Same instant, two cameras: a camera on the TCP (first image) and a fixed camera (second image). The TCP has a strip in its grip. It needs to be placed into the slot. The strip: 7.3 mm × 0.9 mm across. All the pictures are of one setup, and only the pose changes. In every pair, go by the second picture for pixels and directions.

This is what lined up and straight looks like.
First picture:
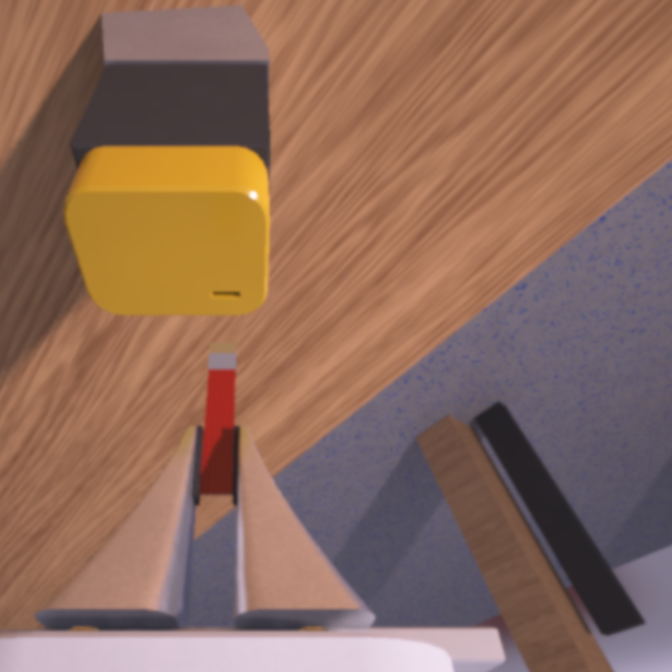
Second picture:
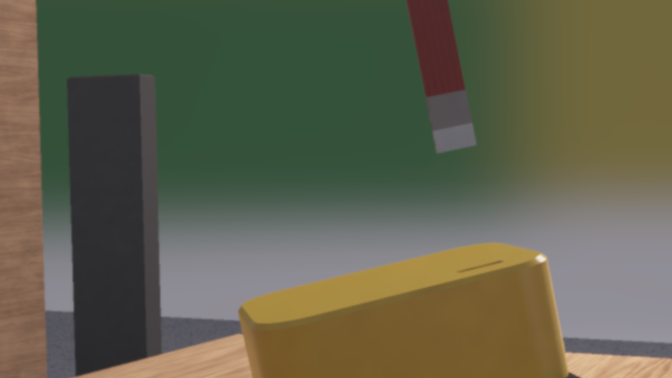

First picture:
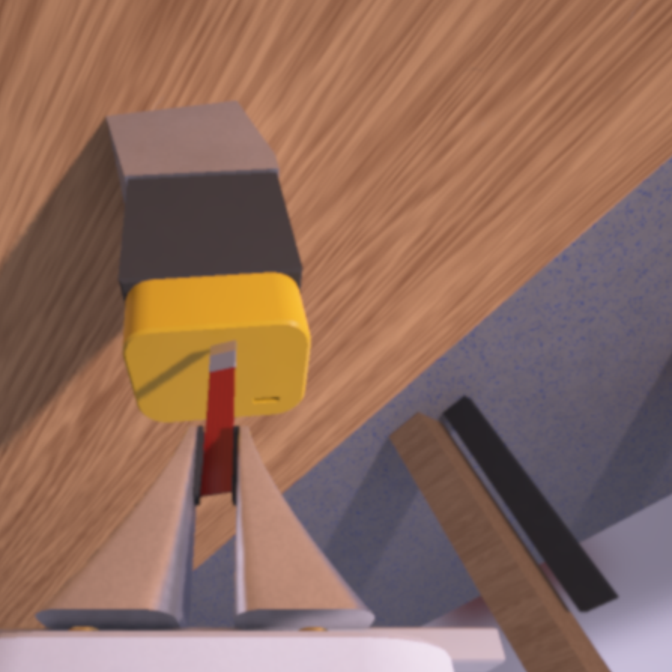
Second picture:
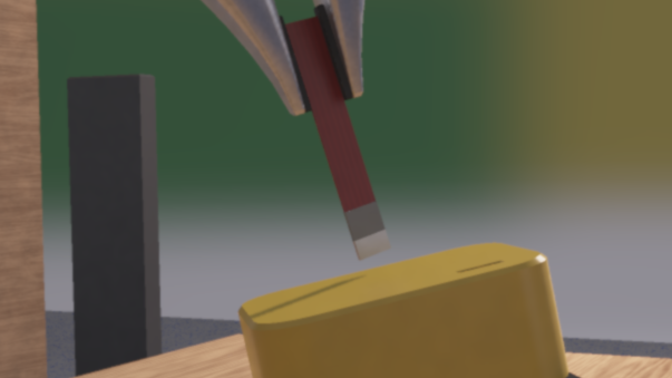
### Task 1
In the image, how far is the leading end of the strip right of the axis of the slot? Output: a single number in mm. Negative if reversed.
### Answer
-19
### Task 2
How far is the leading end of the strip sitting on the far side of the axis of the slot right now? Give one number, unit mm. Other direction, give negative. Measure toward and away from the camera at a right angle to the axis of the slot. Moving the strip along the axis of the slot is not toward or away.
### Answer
+24
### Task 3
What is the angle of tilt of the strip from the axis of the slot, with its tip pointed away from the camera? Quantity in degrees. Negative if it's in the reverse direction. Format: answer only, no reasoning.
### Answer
+1.6
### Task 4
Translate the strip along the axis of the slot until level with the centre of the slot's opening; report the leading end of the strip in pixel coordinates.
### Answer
(378, 268)
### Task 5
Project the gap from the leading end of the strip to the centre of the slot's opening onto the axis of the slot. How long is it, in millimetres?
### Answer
3 mm

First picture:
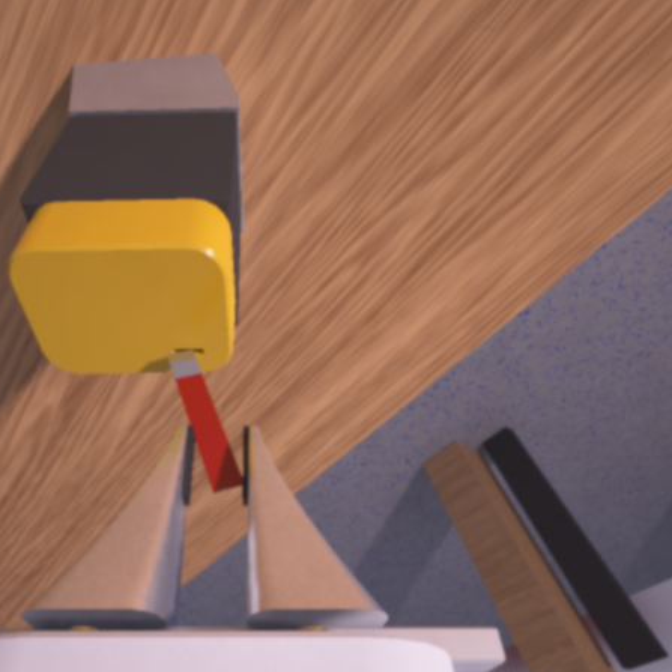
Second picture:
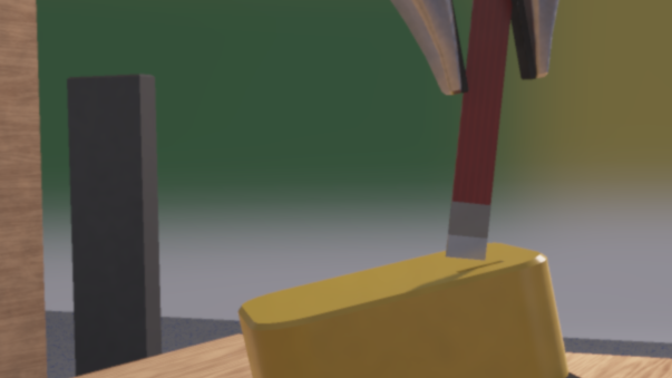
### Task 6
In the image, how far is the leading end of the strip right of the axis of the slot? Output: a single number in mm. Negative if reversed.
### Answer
-2
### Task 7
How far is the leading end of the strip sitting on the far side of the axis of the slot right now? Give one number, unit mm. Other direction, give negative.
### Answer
+1
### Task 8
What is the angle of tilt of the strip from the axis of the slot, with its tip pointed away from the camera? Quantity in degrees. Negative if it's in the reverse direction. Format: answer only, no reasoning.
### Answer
-5.5
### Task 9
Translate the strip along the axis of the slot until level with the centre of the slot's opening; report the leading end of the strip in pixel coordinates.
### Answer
(467, 268)
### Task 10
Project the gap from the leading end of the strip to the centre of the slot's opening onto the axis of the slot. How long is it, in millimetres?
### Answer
2 mm
